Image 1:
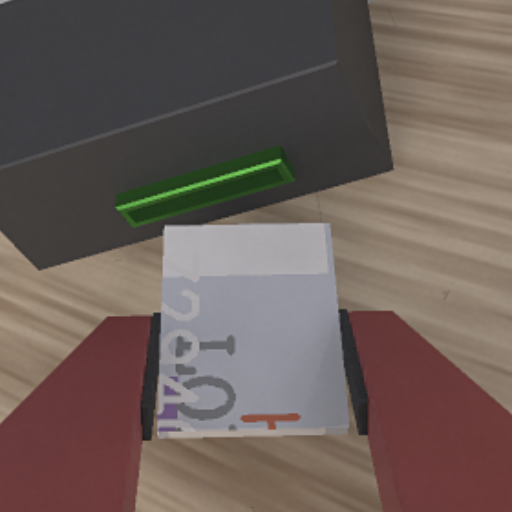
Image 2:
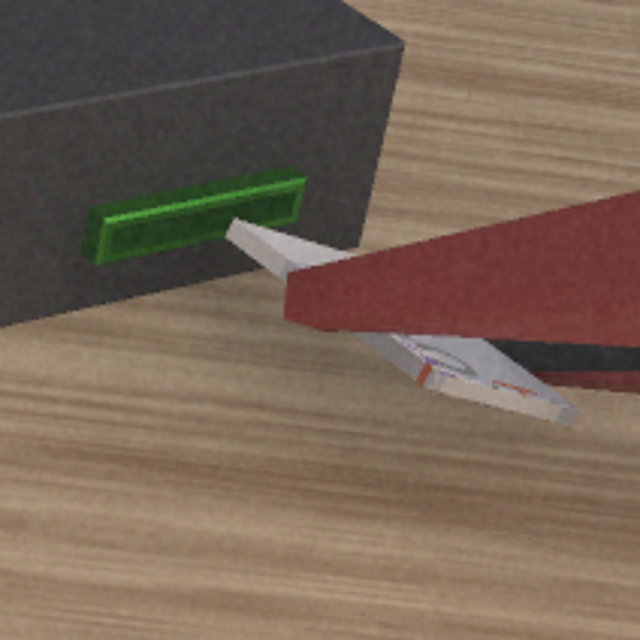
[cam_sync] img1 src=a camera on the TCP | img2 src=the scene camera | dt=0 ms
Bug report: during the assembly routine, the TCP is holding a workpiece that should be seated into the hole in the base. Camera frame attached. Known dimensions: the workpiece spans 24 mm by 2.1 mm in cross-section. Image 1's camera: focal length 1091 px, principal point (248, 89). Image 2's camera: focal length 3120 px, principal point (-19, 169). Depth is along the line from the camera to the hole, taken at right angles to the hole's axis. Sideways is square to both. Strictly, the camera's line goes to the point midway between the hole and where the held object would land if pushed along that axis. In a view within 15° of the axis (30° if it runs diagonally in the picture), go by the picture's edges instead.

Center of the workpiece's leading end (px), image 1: (247, 227)
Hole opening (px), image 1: (204, 196)
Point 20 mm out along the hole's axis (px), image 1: (203, 308)
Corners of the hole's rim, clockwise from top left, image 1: (126, 211), (276, 168), (284, 180), (135, 223)
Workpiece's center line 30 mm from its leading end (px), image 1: (253, 418)
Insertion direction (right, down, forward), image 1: [-0.03, -0.71, 0.70]
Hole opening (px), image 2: (204, 222)
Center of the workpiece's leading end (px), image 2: (301, 248)
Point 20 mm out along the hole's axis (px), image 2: (325, 313)
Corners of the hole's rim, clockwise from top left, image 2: (113, 229), (297, 190), (291, 216), (108, 255)
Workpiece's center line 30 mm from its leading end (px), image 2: (493, 390)
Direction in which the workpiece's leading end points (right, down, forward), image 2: [-0.56, -0.45, 0.70]
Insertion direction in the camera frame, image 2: [-0.56, -0.45, 0.70]
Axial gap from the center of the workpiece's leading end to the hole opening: 0.0080 m
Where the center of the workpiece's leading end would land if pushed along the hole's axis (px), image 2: (253, 213)
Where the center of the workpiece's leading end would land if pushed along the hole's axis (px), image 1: (245, 185)
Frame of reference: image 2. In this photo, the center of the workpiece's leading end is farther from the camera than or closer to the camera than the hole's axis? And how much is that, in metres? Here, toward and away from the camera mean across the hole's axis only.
Farther, 0.0056 m
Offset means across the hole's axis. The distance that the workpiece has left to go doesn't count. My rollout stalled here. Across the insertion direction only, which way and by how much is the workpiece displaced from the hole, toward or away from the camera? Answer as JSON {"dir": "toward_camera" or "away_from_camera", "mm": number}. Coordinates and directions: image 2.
{"dir": "away_from_camera", "mm": 5.6}
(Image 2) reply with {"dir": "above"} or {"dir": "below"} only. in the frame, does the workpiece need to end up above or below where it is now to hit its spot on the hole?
{"dir": "below"}
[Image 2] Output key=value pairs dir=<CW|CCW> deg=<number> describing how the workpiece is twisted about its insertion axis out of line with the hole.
dir=CW deg=23
